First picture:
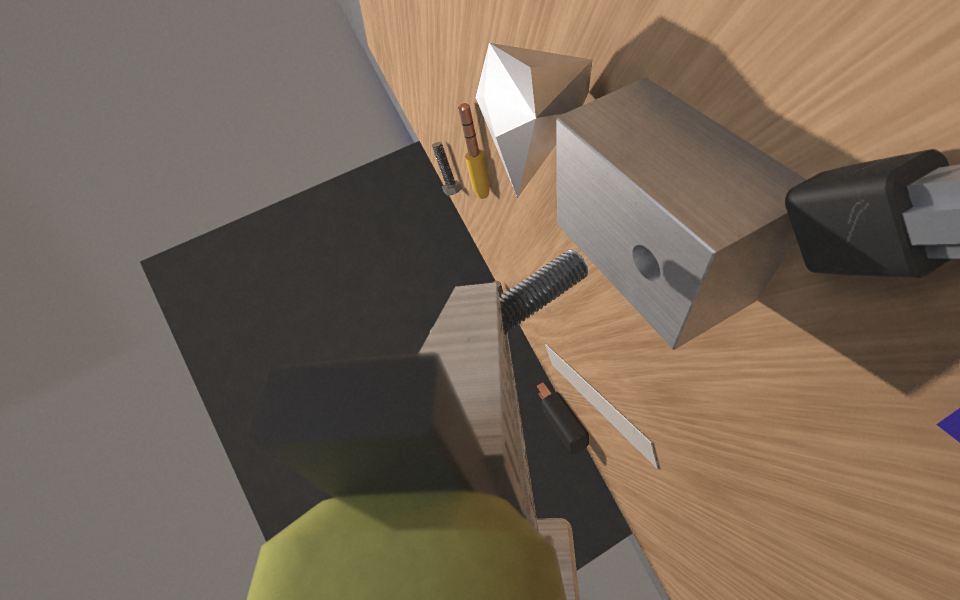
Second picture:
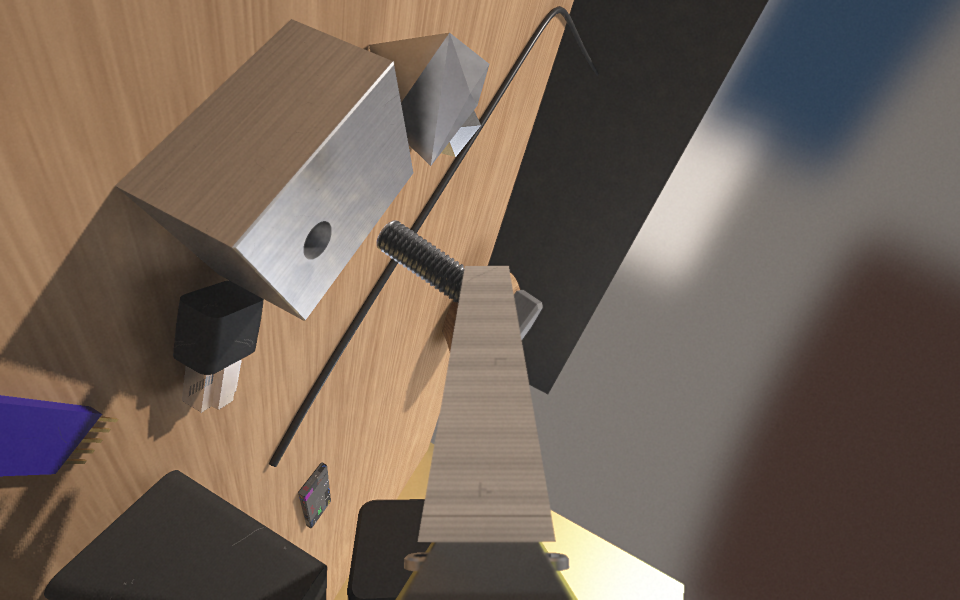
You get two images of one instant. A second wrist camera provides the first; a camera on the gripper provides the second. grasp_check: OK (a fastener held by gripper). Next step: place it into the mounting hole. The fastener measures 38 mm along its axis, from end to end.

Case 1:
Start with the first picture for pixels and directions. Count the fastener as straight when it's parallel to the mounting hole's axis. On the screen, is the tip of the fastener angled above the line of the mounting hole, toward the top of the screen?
Yes

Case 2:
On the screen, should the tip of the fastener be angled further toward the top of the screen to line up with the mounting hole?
No

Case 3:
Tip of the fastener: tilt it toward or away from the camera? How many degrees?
Toward, 5°

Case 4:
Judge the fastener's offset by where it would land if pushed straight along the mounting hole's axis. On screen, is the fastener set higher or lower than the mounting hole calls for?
higher

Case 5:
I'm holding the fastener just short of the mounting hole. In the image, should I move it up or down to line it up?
down

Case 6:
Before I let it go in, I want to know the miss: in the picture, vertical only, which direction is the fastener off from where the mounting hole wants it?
Up

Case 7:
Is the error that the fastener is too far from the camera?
Yes

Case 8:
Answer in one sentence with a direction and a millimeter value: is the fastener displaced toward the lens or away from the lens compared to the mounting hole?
It is displaced 4.5 mm away from the lens.
